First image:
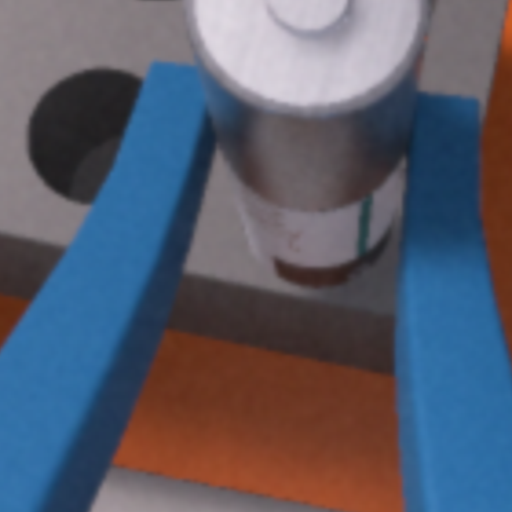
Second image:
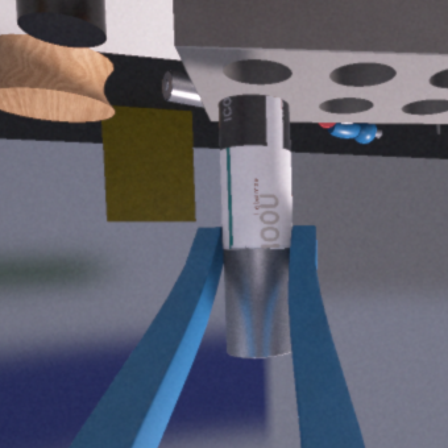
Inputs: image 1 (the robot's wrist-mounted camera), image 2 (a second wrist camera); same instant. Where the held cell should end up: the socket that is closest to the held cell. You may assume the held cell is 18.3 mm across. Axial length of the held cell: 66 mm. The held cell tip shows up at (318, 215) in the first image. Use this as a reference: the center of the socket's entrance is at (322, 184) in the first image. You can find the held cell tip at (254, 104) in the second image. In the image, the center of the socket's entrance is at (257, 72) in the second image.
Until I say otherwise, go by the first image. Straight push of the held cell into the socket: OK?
Not yet. Move the held cell 6.8 mm up in the image. Then slide it straight in.
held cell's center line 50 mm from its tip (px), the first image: (311, 71)
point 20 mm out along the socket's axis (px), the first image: (321, 138)
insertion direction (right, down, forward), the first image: [-0.13, 0.24, 0.96]
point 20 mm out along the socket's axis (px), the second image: (260, 147)
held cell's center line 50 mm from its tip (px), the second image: (259, 295)
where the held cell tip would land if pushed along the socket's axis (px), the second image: (252, 63)
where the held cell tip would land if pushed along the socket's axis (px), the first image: (319, 235)
